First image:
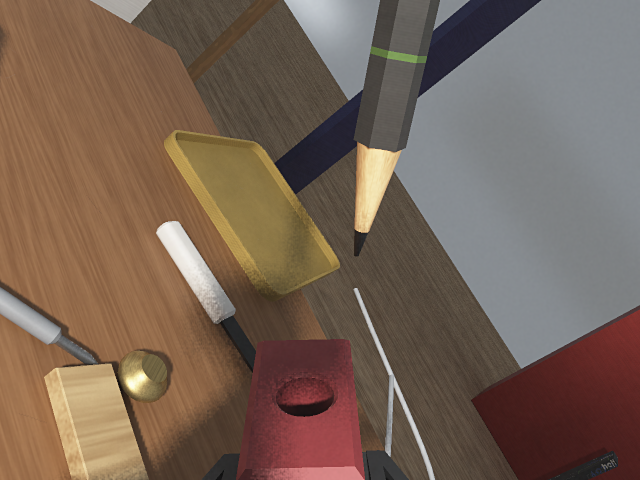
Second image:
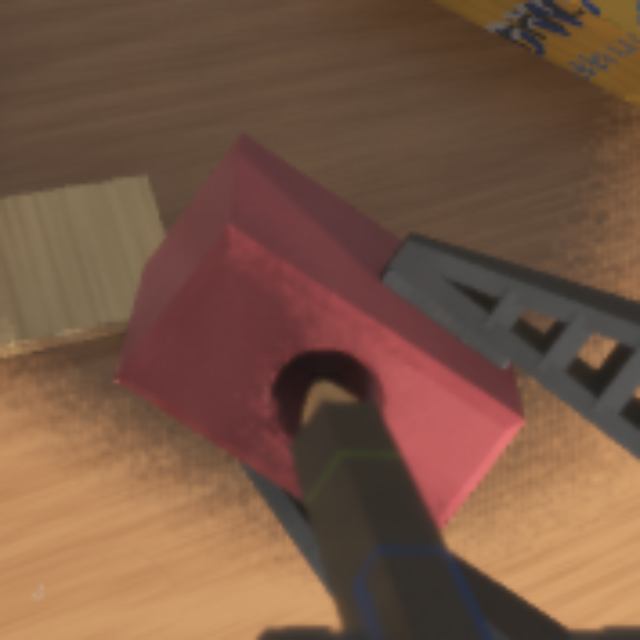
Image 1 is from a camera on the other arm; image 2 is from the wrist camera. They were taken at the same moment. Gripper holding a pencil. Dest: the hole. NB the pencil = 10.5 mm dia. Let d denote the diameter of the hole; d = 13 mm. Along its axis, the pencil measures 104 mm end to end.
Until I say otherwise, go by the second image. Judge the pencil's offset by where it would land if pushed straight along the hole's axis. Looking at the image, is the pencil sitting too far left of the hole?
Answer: Yes

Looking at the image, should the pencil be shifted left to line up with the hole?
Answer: No

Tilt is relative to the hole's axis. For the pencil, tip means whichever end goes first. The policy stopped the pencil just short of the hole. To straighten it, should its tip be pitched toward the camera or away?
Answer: Its tip should be pitched toward the camera.

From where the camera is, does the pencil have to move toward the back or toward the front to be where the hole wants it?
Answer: back

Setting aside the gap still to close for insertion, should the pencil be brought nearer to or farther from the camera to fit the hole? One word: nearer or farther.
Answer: farther

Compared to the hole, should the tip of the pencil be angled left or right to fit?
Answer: Right.

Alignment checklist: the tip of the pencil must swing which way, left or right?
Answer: right

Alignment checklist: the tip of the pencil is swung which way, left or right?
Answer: left
